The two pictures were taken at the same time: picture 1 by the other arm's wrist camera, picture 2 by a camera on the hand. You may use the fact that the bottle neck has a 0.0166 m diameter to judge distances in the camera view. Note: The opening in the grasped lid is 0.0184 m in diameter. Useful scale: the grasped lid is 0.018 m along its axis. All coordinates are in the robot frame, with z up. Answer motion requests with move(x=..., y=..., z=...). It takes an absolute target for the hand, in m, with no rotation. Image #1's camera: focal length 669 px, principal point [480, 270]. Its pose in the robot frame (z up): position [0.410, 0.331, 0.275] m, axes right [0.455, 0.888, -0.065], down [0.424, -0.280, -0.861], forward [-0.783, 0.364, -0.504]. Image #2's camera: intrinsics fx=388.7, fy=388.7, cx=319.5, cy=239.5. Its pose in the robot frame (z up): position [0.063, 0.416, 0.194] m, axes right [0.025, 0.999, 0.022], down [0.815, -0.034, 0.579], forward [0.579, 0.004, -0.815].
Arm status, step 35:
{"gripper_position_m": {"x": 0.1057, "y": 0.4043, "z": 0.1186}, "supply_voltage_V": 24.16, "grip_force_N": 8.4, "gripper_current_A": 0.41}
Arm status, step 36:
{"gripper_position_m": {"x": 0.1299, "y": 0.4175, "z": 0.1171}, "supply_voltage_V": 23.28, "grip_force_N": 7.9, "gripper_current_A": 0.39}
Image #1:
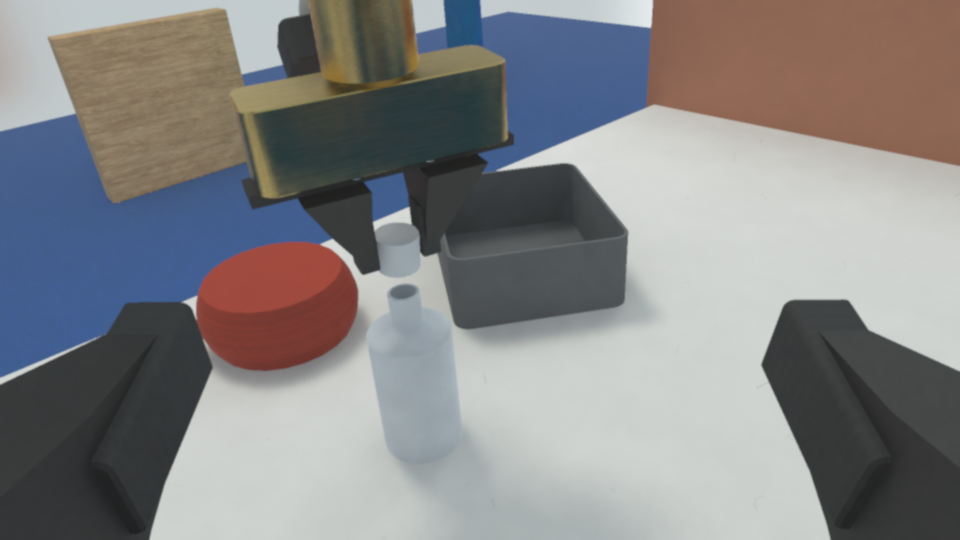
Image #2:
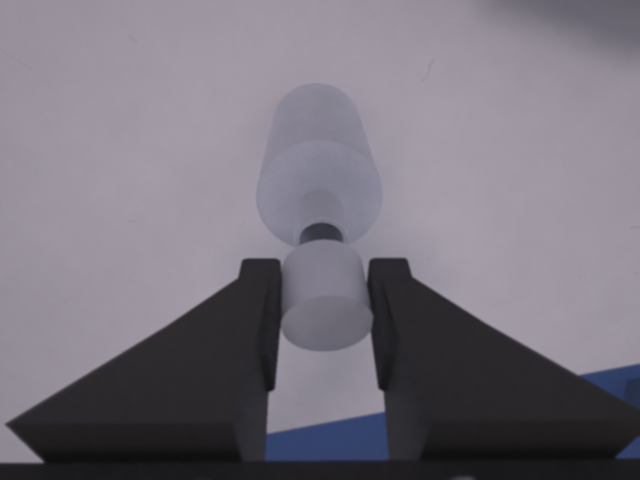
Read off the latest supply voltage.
23.28 V
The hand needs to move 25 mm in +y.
move(x=0.1299, y=0.4425, z=0.1171)
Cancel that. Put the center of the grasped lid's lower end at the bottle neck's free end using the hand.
move(x=0.1312, y=0.4175, z=0.1024)
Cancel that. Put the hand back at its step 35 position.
move(x=0.1057, y=0.4043, z=0.1186)
